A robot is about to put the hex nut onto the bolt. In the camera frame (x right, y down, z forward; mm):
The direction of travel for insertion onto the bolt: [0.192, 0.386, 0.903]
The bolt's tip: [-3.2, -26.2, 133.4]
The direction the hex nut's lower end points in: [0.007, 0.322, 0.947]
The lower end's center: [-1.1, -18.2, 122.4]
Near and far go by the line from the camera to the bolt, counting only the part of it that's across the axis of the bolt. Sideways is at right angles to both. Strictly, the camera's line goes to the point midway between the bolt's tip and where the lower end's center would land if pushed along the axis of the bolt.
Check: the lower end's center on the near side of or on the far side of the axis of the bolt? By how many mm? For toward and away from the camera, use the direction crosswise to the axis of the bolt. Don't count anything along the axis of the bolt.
12 mm to the near side
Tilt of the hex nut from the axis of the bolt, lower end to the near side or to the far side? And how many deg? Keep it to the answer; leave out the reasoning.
8° to the far side
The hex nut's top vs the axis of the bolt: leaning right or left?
right
